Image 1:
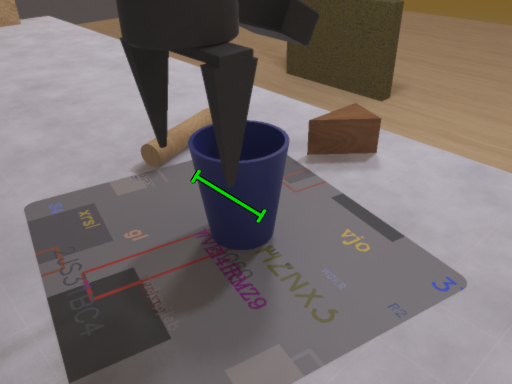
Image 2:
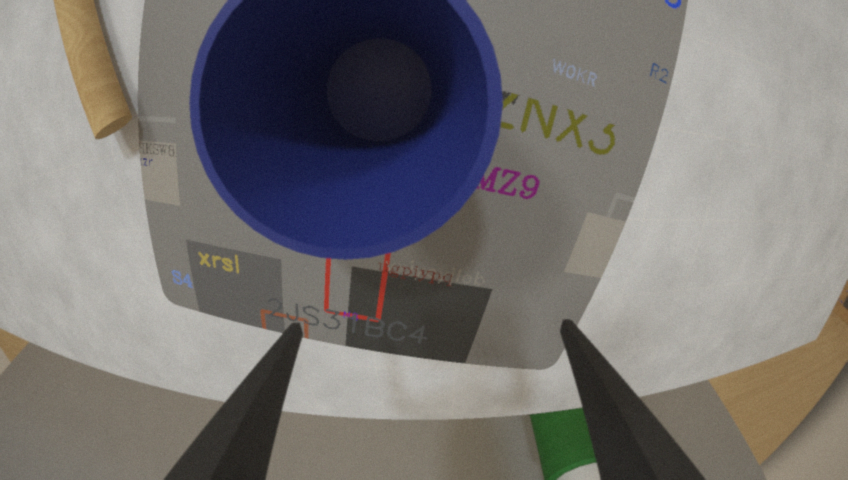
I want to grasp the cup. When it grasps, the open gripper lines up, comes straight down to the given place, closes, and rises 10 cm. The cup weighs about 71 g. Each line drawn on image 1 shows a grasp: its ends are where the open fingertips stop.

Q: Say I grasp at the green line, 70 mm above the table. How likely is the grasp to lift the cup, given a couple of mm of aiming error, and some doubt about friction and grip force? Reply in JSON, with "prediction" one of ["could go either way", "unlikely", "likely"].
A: {"prediction": "unlikely"}
